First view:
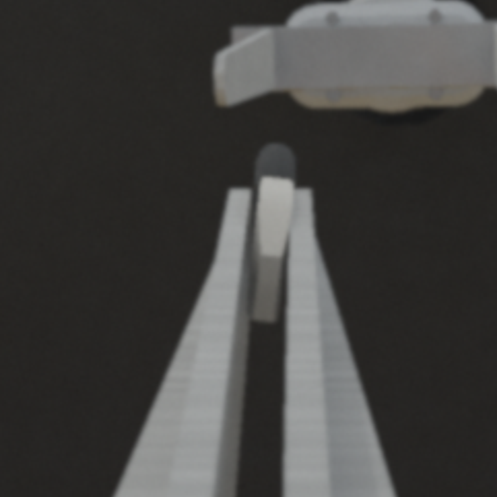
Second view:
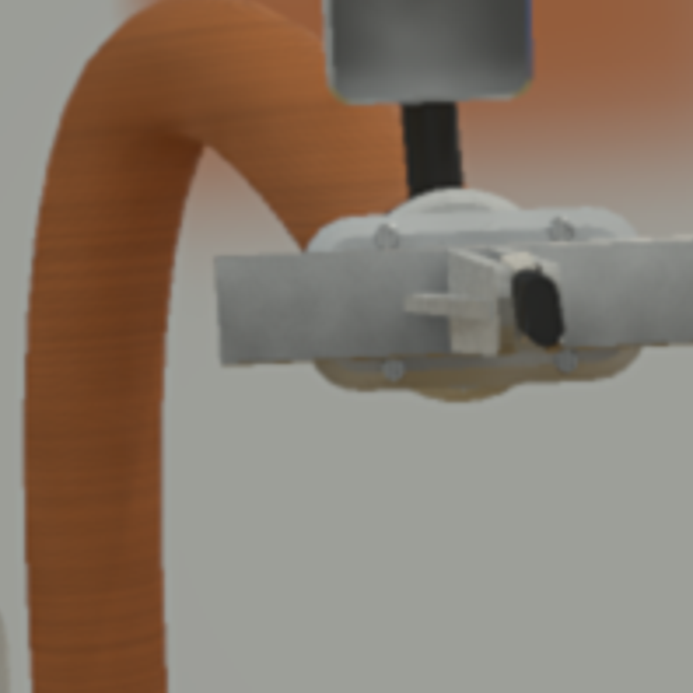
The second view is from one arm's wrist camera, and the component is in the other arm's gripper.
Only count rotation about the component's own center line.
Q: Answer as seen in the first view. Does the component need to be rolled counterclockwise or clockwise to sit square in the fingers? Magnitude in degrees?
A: counterclockwise, 7.2 degrees

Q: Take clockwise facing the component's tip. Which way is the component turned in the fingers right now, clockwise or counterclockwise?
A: counterclockwise

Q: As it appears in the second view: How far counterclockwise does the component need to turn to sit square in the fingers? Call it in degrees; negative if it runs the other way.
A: -7.2

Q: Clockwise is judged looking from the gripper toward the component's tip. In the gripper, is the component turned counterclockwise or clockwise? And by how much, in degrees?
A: clockwise, 7.2 degrees
